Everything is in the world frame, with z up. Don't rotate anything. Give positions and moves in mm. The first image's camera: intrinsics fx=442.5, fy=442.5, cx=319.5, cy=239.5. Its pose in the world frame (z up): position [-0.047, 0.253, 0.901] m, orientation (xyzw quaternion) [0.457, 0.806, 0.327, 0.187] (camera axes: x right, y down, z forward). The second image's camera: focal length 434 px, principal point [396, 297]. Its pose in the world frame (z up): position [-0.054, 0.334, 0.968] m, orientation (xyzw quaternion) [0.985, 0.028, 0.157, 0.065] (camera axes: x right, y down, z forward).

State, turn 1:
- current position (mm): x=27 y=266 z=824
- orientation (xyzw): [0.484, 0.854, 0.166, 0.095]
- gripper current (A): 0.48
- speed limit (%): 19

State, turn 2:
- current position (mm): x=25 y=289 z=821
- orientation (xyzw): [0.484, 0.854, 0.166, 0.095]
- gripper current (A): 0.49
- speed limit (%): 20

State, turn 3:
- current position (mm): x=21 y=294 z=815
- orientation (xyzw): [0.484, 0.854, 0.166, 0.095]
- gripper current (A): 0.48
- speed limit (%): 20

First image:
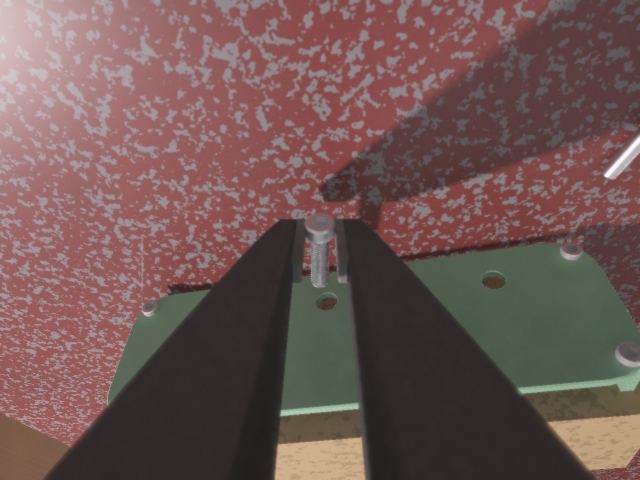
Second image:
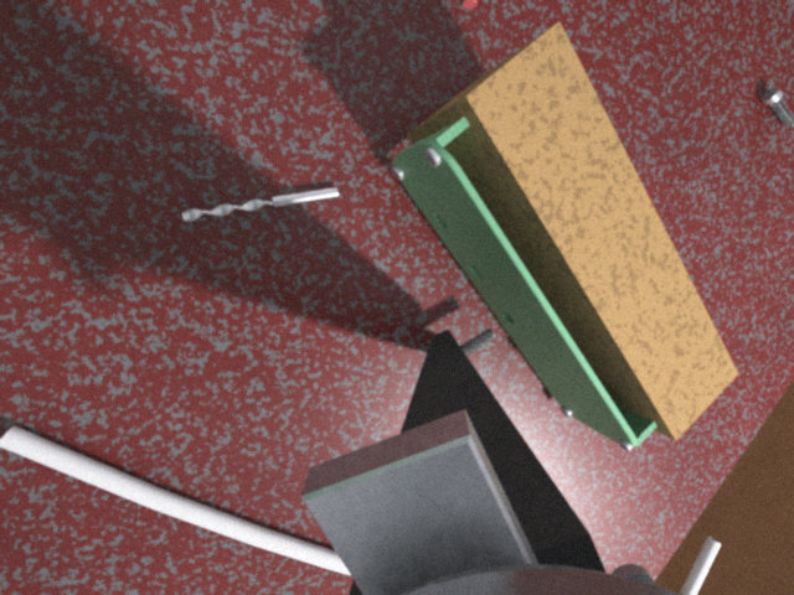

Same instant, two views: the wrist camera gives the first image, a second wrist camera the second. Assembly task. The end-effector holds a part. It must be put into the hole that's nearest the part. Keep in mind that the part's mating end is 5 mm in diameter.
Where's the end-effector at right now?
x=21 y=294 z=815

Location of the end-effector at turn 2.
x=25 y=289 z=821
